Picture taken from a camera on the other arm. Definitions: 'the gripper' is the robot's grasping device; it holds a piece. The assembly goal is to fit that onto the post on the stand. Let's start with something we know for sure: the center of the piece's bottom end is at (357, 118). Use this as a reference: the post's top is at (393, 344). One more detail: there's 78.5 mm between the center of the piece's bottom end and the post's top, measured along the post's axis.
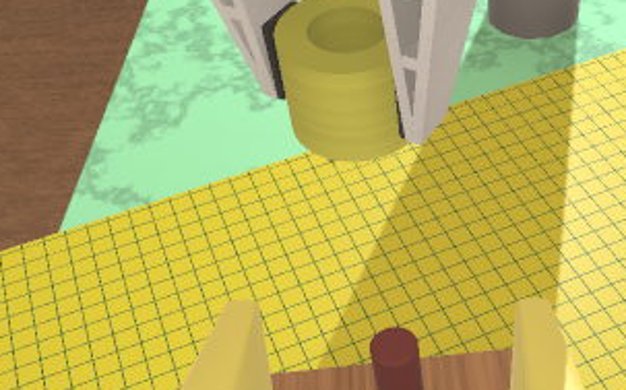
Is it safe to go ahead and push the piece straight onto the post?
Yes. It's lined up and straight, so slide it straight on.
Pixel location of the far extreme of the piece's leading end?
(351, 78)
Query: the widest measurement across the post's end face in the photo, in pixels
43
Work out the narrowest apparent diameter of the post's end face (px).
34
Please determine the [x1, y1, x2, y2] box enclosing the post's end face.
[372, 327, 414, 361]
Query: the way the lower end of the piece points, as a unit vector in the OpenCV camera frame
[0.02, 0.60, 0.80]
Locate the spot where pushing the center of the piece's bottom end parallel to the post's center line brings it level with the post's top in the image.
(392, 343)
